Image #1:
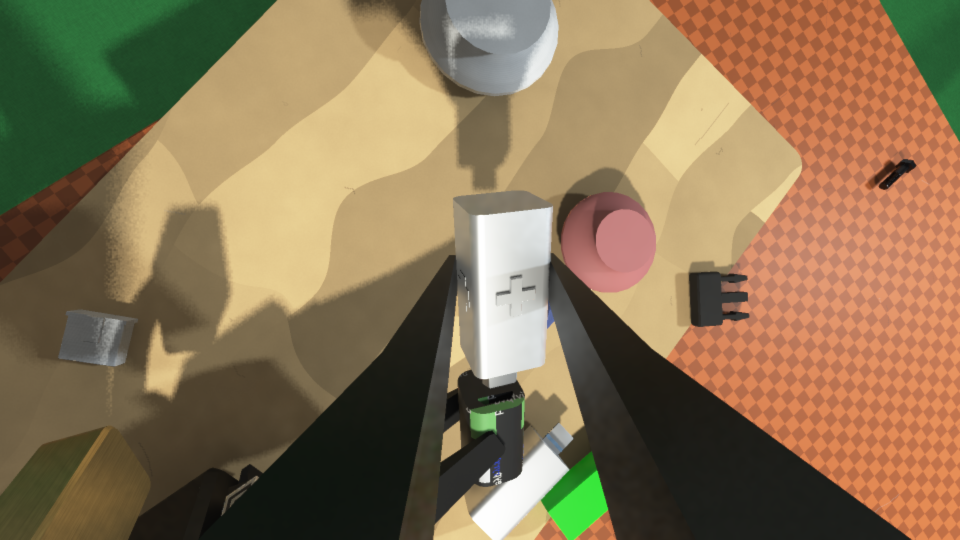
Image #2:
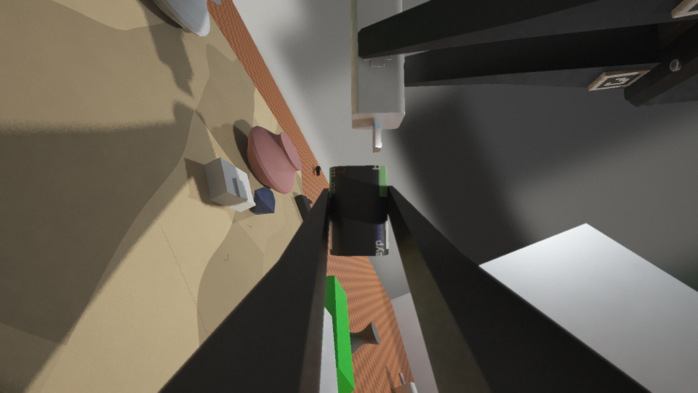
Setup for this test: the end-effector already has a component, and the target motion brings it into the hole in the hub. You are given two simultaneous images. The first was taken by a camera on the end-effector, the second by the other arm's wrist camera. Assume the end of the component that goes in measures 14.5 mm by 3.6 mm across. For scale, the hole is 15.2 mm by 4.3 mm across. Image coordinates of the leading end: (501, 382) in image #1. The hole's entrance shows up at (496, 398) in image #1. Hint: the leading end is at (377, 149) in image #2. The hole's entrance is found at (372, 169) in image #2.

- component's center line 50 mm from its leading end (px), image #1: (500, 265)
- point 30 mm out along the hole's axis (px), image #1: (496, 336)
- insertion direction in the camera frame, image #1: [0.03, 0.92, 0.39]
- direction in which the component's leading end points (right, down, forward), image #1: [0.03, 0.92, 0.39]
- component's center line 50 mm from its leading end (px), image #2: (375, 54)
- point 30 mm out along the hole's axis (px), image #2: (371, 110)
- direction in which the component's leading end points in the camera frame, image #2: [0.01, 1.00, -0.07]
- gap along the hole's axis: 10.0 mm
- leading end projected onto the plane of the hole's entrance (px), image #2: (377, 169)
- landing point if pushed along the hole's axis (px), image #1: (501, 402)

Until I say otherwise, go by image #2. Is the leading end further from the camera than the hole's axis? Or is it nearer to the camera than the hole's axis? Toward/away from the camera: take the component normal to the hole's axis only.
further

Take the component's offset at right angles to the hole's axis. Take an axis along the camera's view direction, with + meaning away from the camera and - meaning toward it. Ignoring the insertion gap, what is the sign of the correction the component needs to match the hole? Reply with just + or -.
-

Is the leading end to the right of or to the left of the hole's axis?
right

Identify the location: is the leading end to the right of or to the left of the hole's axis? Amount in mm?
right, 2.7 mm

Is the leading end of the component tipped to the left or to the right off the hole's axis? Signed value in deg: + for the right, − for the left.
0

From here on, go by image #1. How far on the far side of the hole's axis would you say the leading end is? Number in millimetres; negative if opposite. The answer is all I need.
-2.3

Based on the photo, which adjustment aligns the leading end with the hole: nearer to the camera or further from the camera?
further
